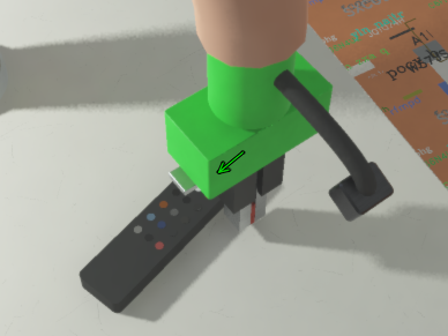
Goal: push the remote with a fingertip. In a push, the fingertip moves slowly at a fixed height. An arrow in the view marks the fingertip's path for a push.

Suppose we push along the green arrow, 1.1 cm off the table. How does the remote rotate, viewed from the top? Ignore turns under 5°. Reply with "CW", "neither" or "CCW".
neither
